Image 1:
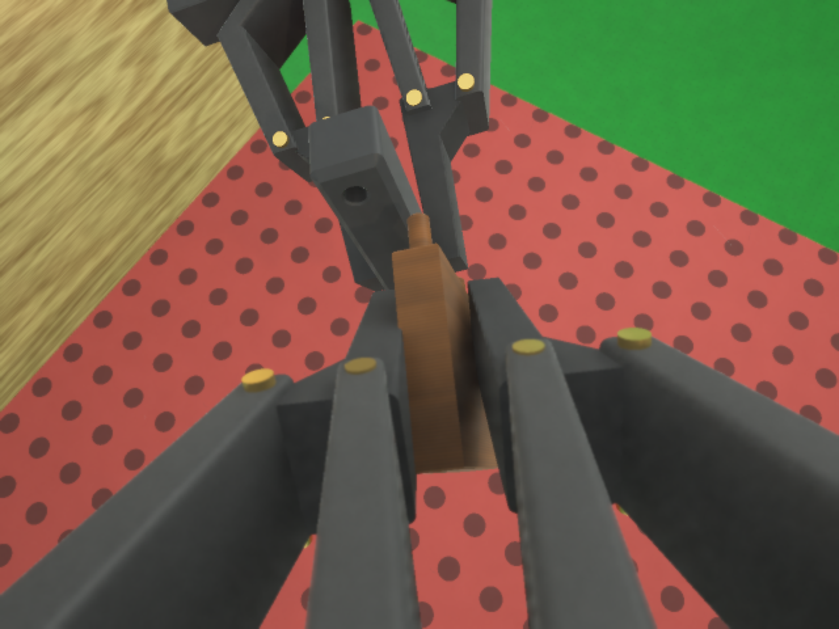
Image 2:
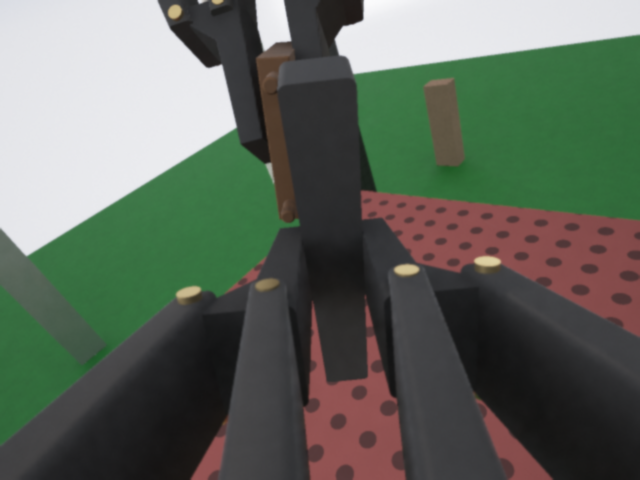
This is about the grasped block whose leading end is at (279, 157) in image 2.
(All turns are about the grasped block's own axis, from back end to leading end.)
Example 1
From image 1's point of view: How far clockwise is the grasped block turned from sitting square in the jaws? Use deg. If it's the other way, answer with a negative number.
-11
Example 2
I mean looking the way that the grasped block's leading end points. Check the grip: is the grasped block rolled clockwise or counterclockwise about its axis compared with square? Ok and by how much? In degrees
Counterclockwise, 11 degrees
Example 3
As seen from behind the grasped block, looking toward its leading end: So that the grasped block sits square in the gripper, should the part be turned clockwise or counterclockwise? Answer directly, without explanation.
Clockwise
